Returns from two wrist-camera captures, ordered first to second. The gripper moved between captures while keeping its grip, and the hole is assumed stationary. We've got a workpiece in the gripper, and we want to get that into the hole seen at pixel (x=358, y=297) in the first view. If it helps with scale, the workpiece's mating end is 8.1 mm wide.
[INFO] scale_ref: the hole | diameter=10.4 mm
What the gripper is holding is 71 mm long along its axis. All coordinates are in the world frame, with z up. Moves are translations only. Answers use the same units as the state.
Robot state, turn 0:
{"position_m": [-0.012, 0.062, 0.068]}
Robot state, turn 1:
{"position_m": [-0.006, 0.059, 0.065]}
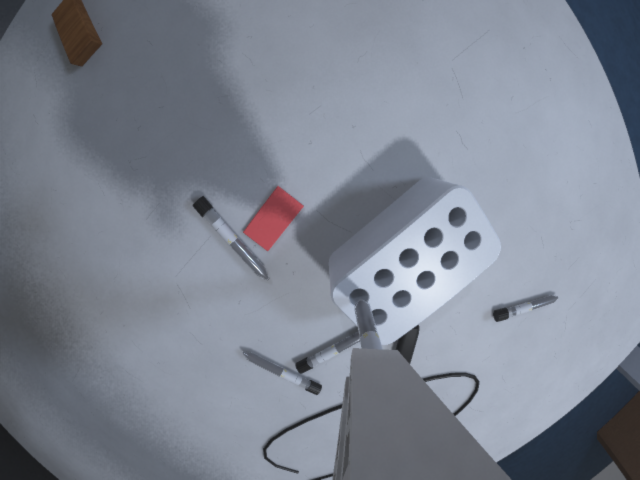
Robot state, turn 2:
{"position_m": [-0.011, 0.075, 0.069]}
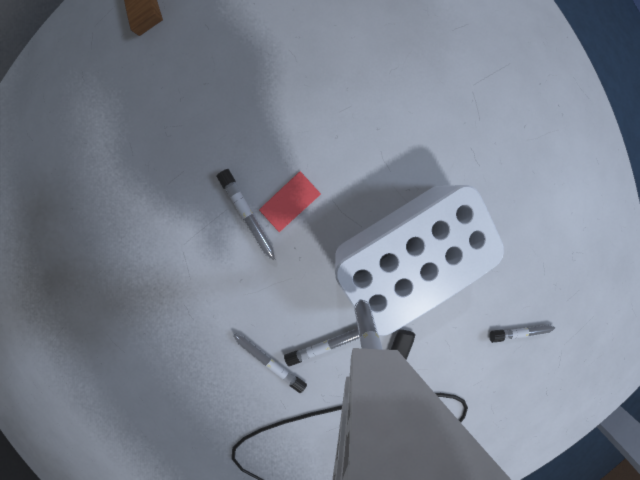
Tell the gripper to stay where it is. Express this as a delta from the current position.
[0.000, 0.000, 0.000]
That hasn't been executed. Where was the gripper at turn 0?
[-0.012, 0.062, 0.068]
